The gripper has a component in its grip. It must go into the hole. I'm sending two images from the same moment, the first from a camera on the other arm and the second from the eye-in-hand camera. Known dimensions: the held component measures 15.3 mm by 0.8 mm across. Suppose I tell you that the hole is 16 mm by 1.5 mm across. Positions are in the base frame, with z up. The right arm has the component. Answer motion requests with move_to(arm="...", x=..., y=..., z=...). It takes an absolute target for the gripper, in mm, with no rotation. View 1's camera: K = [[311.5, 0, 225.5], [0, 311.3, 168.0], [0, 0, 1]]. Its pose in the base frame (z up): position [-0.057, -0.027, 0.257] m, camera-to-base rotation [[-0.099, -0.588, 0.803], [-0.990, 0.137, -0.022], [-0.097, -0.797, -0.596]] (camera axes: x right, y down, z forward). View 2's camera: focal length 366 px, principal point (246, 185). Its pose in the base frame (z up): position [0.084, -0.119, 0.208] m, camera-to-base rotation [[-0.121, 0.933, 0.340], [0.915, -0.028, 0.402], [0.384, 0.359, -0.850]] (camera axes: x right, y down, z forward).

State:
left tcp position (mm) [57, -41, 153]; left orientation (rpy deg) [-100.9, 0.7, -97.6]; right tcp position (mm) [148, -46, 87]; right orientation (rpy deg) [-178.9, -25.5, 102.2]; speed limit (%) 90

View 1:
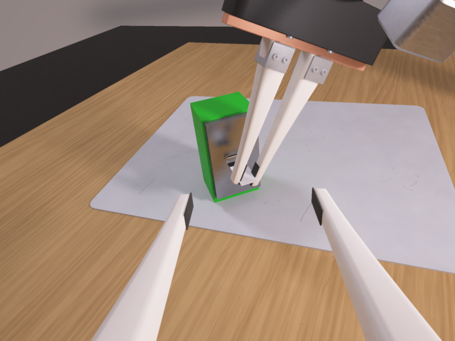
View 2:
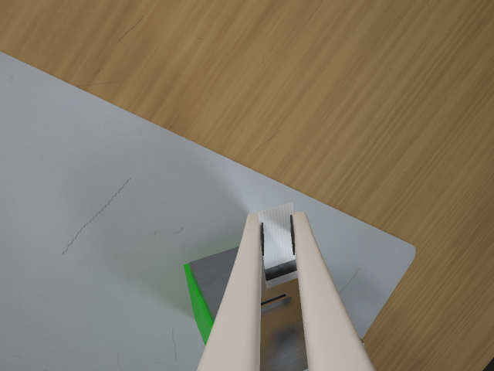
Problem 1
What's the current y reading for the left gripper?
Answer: -41
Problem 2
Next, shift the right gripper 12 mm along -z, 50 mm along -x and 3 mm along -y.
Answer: move_to(arm="right", x=98, y=-49, z=75)
